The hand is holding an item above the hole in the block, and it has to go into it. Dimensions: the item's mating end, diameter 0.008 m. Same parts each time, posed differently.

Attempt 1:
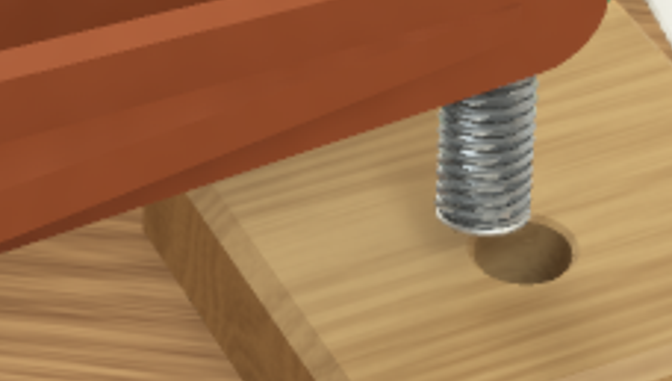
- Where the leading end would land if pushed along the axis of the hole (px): (480, 256)
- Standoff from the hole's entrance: 4.3 mm

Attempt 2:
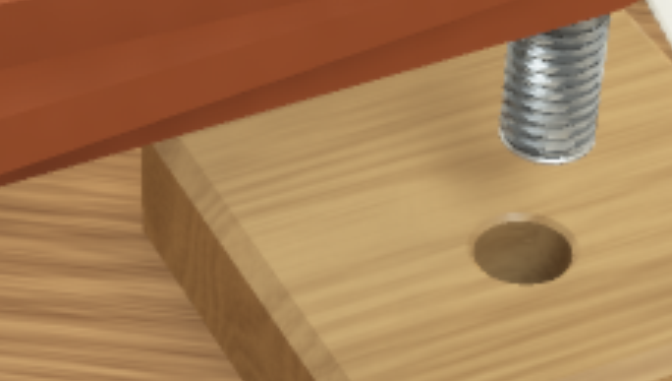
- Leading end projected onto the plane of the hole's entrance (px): (538, 253)
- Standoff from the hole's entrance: 12.1 mm

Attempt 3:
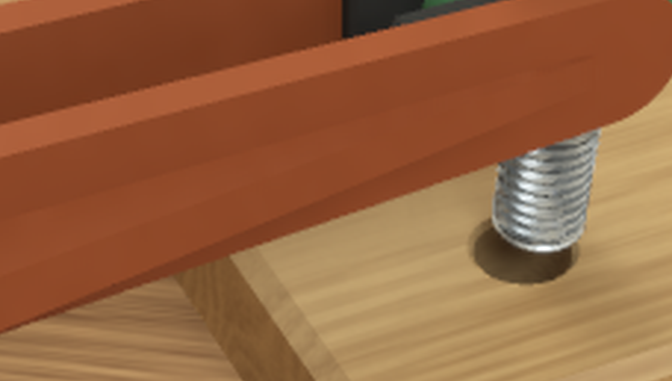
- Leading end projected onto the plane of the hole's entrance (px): (537, 234)
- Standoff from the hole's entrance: 1.4 mm

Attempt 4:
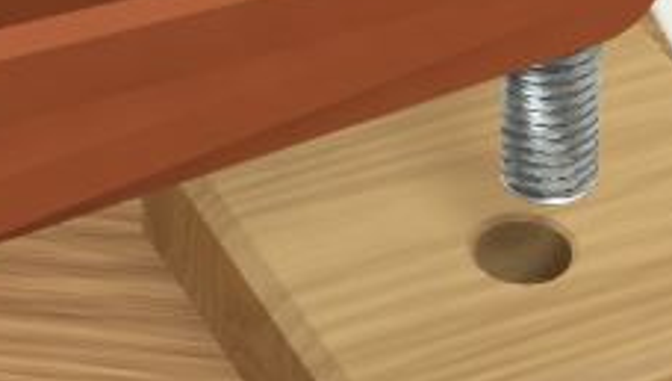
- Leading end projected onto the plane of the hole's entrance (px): (542, 275)
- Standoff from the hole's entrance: 10.0 mm

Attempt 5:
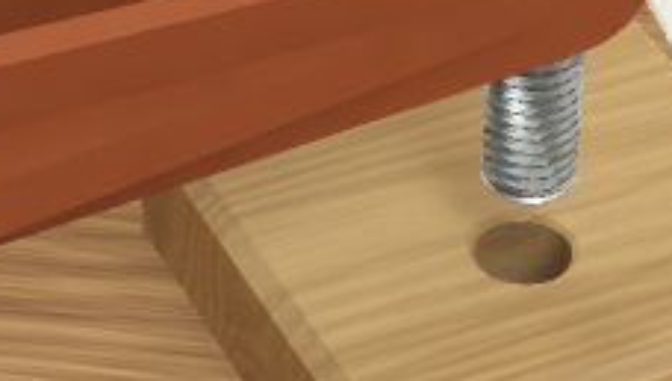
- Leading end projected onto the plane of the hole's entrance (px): (523, 248)
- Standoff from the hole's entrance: 7.5 mm

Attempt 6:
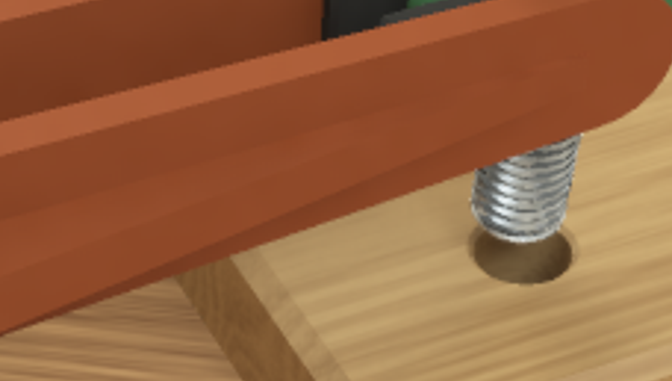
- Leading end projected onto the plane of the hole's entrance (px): (514, 258)
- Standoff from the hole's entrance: 5.2 mm

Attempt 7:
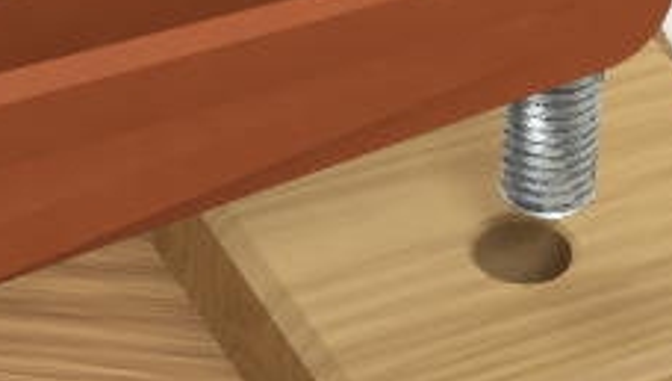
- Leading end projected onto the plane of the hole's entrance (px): (543, 241)
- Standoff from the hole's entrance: 5.2 mm

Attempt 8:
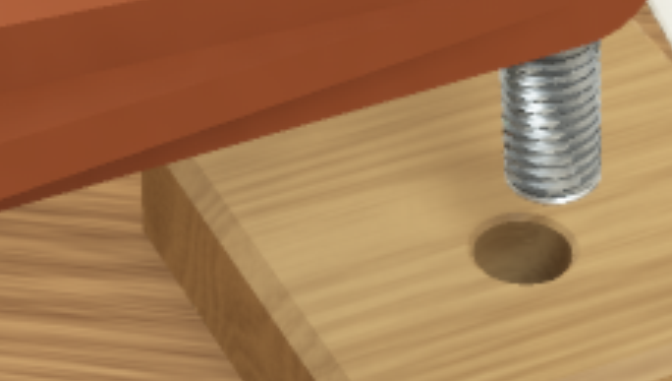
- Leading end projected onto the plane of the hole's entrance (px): (545, 275)
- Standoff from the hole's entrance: 10.4 mm
